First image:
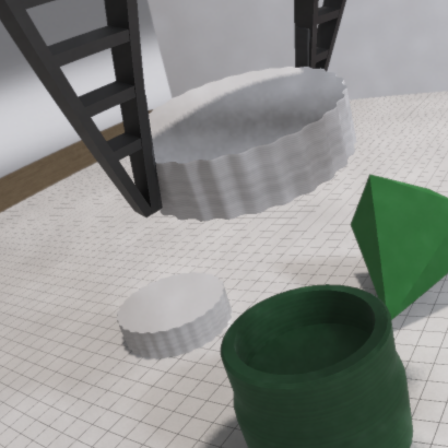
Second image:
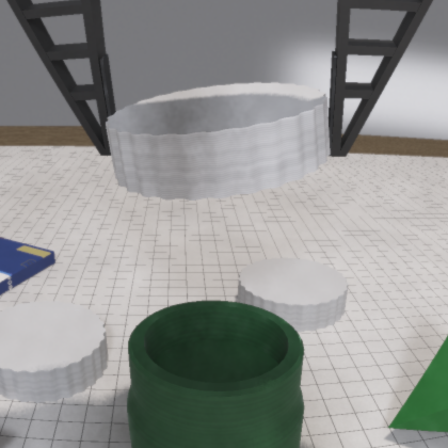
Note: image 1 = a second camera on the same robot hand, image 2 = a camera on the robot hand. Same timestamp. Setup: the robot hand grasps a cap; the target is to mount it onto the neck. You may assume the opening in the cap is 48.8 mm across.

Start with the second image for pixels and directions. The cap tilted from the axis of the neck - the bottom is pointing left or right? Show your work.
Bottom at x=221, y=158
10 mm back along its center line: x=217, y=118
If it were straight, that would be at x=223, y=117
The difference has a component of 6.5 px left
At about 4.12 px/mm, that's 6.5 / 4.12 = 1.6 mm
Its upper end leans asin(1.6 / 10) = 9° that way, so its bottom points right
So: Right
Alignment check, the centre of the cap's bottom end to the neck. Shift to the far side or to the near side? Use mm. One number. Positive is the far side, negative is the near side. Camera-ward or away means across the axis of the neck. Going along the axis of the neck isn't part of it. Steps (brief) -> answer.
The second image: bottom at x=221, y=158, neck at x=216, y=339
The first image: bottom at x=248, y=158, neck at x=303, y=328
Let g be the gap along the axis, d the offset away from the second image's camera, and s the offset to the right in the second image
s ≈ 0.1 mm
In the second image it looks 44.0 mm out along the axis: 0.85 g + 0.53 d = 44.0
In the first image it looks -3.2 mm across the axis (right is positive): -0.78 d + 0.63 s = -3.2
Solving: g = 49.2 mm, d = 4.2 mm
So: -4.2
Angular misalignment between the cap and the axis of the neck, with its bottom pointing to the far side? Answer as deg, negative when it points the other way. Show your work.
If it were straight, the cap would be seen about 78° from end-on
It's seen about 73° from end-on
Its upper end leans 78 - 73 = 5° to the near side, so its bottom points to the far side
So: 5
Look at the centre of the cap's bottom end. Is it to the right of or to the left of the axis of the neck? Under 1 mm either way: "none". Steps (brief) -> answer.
Bottom at x=221, y=158, neck at x=216, y=339
Gap along the axis ≈ 49.3 mm
Pushed straight on, it lands at x=216, y=331
Its miss has a component of 0.3 px right
Scale that way ≈ 3.62 px/mm
Offset = 0.3 / 3.62 = 0.1 mm
So: none
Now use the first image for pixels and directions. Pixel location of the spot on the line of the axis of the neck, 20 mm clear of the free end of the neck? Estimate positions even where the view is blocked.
x=288, y=265
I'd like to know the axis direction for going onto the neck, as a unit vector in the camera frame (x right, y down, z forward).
[0.20, 0.92, 0.34]
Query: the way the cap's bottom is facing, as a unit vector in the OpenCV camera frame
[0.20, 0.84, 0.51]
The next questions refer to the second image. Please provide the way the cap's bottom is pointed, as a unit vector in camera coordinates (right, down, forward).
[0.07, 0.92, 0.38]
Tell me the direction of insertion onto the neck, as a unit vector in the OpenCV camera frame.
[-0.07, 0.96, 0.28]
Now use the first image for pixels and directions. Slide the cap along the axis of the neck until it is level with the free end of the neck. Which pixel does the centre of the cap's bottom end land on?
x=291, y=325
